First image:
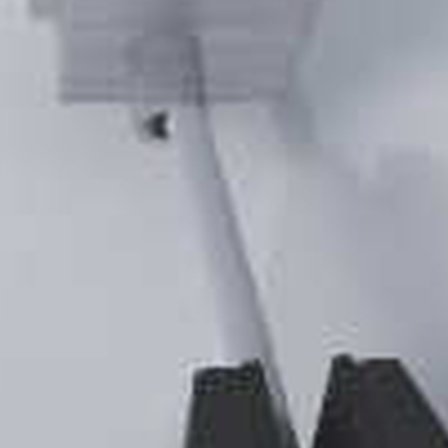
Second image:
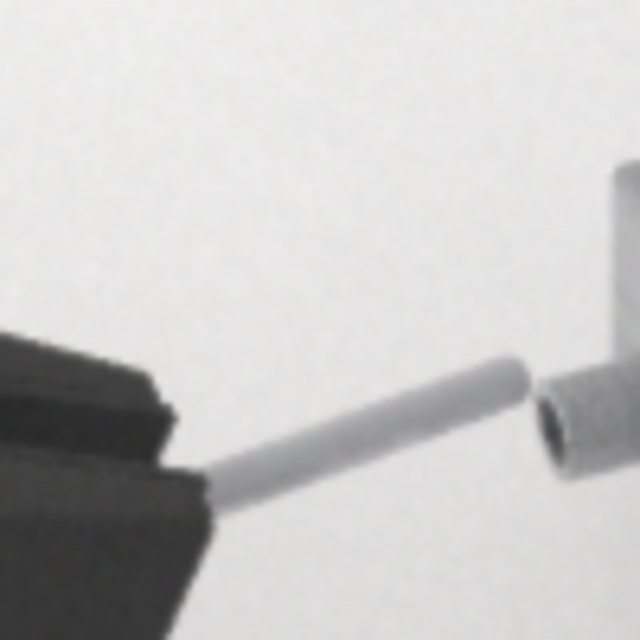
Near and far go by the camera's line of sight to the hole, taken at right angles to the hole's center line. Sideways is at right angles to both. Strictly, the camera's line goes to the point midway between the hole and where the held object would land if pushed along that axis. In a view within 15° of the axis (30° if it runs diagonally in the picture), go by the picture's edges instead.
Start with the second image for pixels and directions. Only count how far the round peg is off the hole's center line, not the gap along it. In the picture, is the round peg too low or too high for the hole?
It's too high in the picture.
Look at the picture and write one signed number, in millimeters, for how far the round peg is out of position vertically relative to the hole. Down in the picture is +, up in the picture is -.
-4.6 mm
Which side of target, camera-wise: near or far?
Near.
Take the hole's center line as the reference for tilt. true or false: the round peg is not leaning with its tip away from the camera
false
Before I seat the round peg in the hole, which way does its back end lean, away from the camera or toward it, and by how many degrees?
Toward the camera, by 6 degrees.
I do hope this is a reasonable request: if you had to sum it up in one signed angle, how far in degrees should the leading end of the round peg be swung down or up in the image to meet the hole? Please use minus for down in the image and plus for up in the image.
-6°
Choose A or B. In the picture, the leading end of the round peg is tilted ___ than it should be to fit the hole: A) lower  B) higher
B
